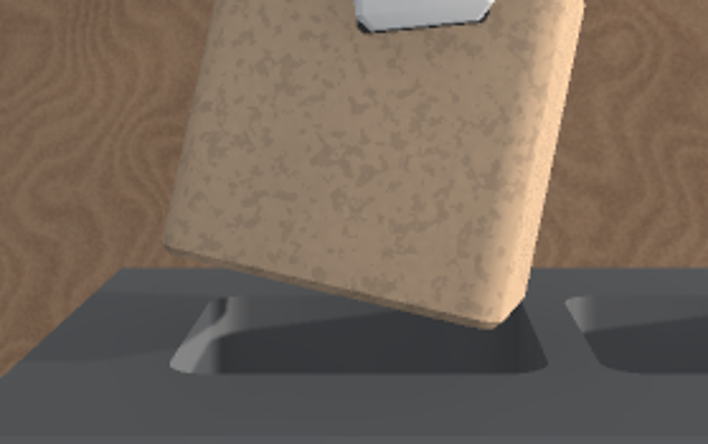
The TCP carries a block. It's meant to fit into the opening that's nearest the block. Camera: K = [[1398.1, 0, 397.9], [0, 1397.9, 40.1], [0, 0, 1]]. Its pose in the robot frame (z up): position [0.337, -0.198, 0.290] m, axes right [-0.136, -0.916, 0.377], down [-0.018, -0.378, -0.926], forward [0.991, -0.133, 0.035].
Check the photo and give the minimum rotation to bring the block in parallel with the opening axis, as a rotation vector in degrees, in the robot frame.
[-13, -3, 1]

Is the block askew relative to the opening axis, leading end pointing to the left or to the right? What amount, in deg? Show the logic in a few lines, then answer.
Leading end at [355, 278]
20 mm back along its center line: [407, 36]
If it were straight, that would be at [355, 30]
The difference has a component of 52.2 px to the right
At about 12.39 px/mm, that's 52.2 / 12.39 = 4.2 mm
Its back end leans asin(4.2 / 20) = 12° that way, so its leading end points to the left
Answer: Left, 12°

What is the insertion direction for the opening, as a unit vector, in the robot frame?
[0.00, -0.38, -0.92]

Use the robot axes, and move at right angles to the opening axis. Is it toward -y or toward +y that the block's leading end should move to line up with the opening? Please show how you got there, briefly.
Move to the right ≈ 0.6 mm, along [-0.11, -0.92, 0.38]
Move further from the camera ≈ 2.5 mm, along [0.99, -0.10, 0.04]
y: 0.6 × -0.92 + 2.5 × -0.1 = -0.8 mm
Answer: -y

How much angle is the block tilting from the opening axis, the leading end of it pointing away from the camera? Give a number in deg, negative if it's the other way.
-4

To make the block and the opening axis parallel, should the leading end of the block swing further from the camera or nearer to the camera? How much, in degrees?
Further, 4°

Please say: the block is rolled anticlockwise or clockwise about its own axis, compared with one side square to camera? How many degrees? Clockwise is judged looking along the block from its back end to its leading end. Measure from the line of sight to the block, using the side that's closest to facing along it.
Clockwise, 10°

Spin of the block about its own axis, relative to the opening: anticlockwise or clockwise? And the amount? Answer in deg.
Clockwise, 10°

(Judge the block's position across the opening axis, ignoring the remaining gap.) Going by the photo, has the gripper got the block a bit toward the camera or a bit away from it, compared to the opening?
A bit toward the camera, 2.5 mm.

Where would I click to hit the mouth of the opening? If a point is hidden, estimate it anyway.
[362, 330]

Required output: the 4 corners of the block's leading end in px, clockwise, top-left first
[161, 253], [251, 238], [517, 300], [489, 331]

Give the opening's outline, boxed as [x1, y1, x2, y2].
[162, 295, 553, 374]

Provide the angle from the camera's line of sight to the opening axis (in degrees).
77°

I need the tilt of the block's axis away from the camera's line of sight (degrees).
84°

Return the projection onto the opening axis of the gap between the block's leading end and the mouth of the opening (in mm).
4.7 mm

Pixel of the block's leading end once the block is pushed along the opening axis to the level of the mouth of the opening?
[355, 337]
